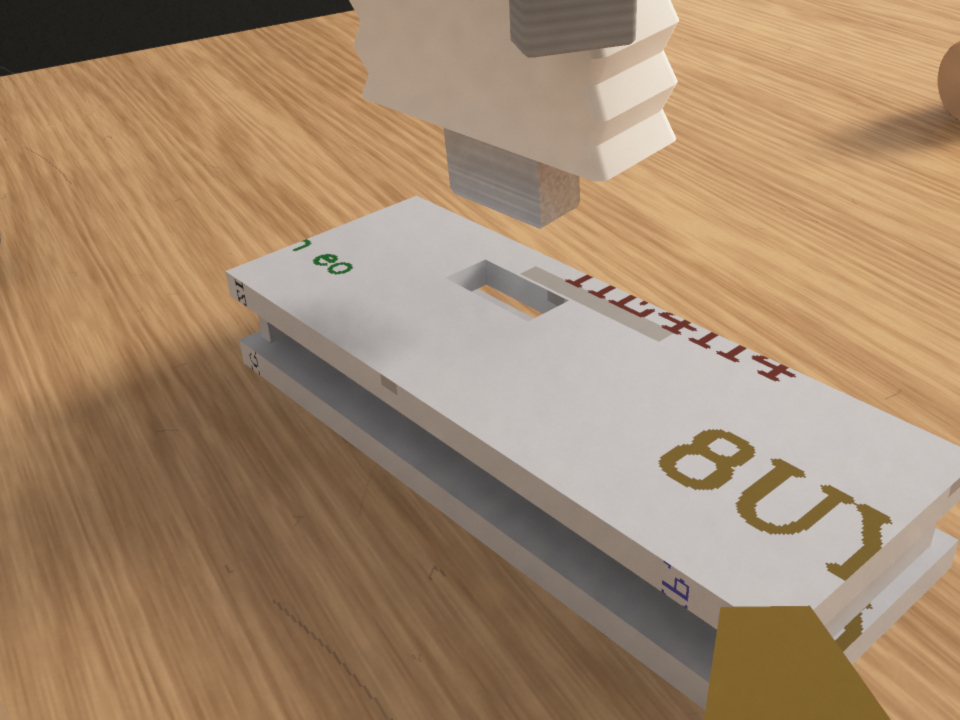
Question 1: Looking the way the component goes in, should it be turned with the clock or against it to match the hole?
With it
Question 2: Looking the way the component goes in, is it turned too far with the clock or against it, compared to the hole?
Against it
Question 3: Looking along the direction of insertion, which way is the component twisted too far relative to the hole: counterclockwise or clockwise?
counterclockwise
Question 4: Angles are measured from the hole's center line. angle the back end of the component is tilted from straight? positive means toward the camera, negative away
+3°
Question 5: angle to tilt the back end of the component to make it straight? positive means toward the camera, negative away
-3°
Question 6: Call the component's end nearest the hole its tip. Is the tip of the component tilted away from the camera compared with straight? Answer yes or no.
yes
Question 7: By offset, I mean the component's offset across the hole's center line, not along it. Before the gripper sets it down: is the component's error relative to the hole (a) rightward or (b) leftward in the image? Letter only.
a
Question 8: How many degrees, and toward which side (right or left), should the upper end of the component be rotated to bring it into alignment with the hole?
3° to the right
